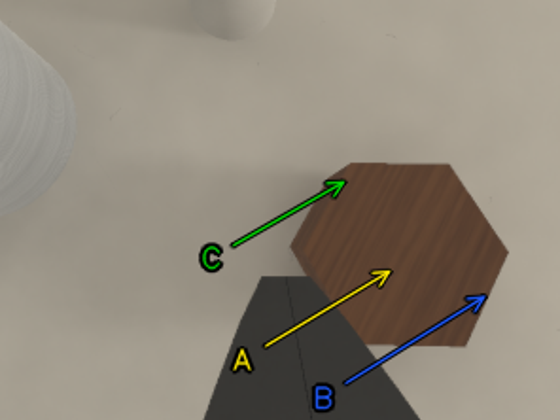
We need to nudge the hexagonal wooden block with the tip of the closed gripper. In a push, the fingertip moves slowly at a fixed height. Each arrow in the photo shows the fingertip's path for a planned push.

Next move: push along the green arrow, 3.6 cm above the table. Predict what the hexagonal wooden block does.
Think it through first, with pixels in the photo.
The push goes from (233, 245) to (343, 182).
In the photo, it goes mostly right.
The center of mass is at (385, 248). Projected to the push's height, it's at (397, 249).
The push's line passes above the center of mass.
Pushing right, above the center of mass, turns it clockwise.
Answer: It slides, and turns clockwise by about 25° (seen from above).
